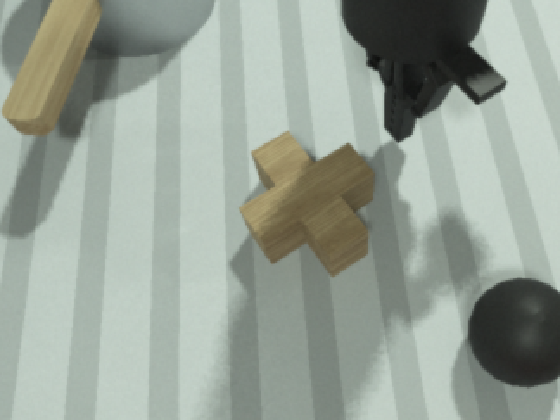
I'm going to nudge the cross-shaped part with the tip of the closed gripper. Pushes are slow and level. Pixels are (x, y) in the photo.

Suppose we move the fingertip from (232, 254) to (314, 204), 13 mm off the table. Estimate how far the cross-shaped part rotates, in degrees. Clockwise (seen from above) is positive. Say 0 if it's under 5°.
0

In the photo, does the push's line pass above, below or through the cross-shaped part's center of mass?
Through it
